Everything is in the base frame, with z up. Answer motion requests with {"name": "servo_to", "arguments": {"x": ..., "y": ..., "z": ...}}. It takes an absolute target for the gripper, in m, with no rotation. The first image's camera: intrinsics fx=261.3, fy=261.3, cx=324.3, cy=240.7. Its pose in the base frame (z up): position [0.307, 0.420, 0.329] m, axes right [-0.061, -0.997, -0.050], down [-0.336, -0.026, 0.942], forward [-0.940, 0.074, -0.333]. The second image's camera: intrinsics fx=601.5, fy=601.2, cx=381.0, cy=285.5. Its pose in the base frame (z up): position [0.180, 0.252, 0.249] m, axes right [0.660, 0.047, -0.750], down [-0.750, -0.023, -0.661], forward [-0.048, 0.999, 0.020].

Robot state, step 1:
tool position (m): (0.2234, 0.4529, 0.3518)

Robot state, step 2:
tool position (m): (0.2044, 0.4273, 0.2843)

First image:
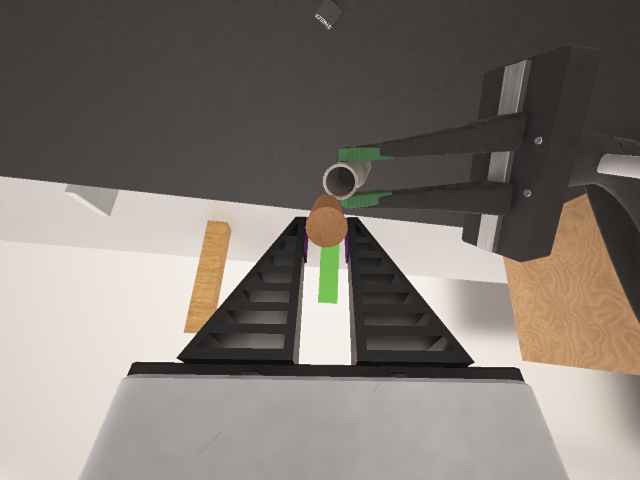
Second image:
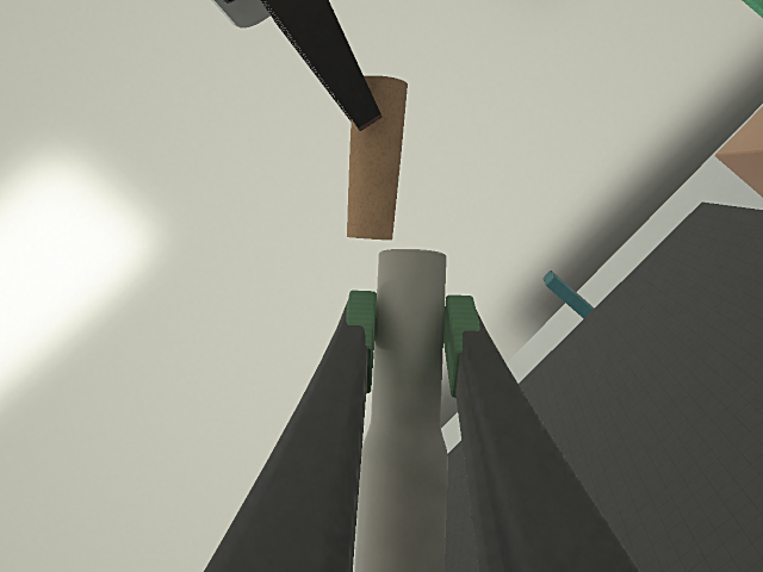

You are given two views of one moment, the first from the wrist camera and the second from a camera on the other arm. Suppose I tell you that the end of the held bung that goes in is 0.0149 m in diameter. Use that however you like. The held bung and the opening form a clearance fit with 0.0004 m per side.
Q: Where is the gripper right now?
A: (0.2044, 0.4273, 0.2843)

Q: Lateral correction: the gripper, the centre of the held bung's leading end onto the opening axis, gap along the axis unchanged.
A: {"name": "servo_to", "arguments": {"x": 0.2131, "y": 0.4210, "z": 0.2748}}
